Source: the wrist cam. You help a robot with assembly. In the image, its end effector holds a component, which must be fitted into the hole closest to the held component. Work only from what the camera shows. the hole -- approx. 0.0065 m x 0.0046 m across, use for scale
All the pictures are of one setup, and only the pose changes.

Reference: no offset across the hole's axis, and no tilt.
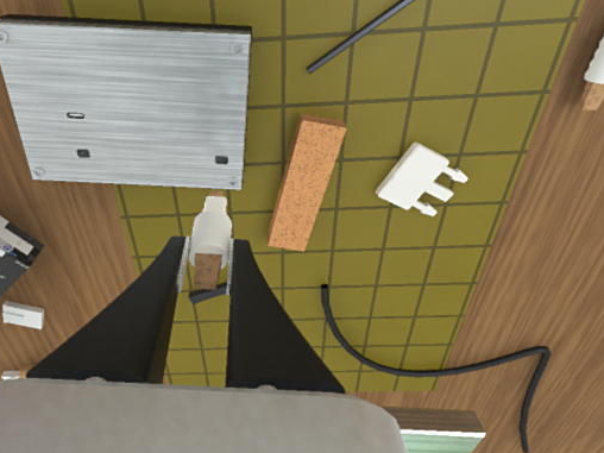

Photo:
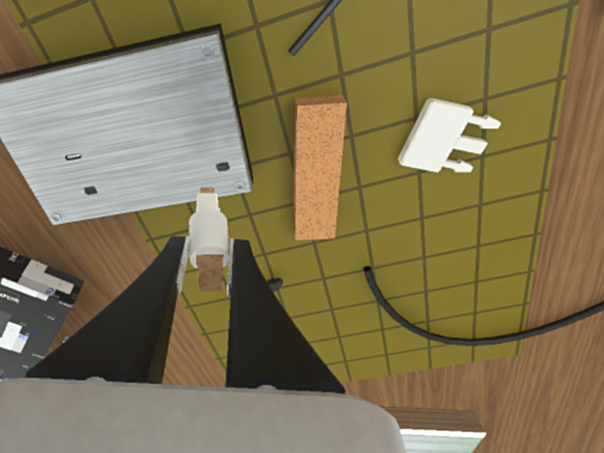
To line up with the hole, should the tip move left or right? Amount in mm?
Right, 6.1 mm

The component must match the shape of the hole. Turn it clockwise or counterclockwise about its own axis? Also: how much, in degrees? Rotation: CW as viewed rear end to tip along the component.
Counterclockwise, 14 deg

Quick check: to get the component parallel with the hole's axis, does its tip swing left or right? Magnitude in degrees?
Right, 6 deg

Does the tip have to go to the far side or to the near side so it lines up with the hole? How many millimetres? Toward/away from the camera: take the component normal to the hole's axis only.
Far side, 1.9 mm

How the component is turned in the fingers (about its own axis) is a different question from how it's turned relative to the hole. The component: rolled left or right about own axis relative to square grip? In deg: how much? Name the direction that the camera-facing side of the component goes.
0 deg

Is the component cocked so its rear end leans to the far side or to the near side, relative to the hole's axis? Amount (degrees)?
Far side, 1 deg
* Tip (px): (206, 190)
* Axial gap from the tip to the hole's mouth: 27.3 mm

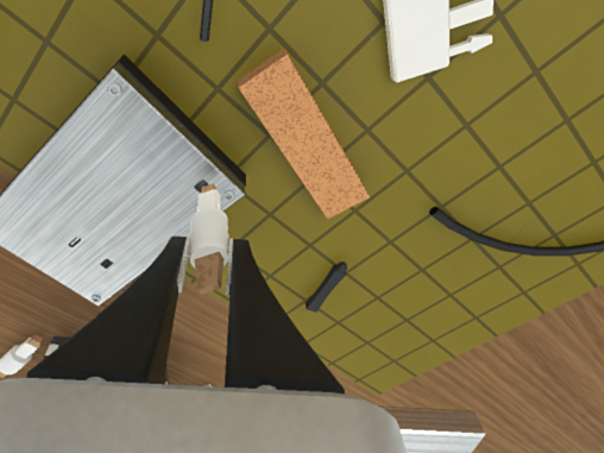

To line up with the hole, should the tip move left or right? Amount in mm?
Left, 3.5 mm

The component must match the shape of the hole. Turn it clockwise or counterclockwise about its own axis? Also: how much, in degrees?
Counterclockwise, 20 deg

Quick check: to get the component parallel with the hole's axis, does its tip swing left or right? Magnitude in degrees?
Right, 3 deg

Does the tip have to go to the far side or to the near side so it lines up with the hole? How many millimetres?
Far side, 4.0 mm

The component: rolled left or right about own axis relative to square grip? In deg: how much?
Left, 24 deg

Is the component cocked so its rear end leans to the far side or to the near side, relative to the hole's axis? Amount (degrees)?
Far side, 3 deg
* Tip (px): (209, 188)
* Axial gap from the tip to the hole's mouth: 7.9 mm

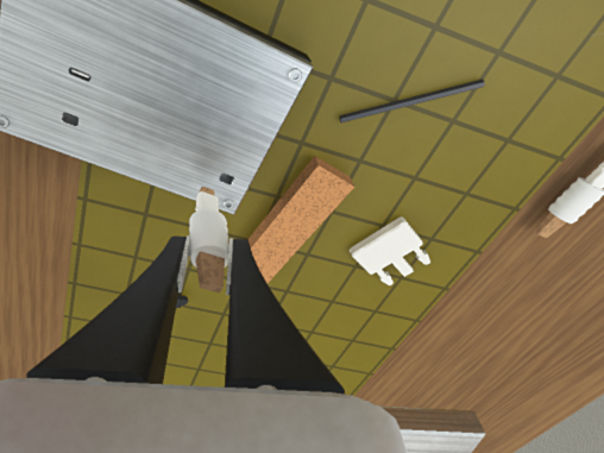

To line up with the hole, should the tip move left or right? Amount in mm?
Right, 8.9 mm

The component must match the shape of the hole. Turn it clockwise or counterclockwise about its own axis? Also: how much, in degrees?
Counterclockwise, 1 deg

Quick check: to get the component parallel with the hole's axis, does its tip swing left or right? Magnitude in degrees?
Right, 4 deg

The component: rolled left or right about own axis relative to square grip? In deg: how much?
Right, 23 deg

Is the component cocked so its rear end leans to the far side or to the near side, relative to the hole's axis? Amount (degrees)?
Far side, 1 deg
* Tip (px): (206, 191)
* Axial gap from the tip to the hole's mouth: 11.5 mm
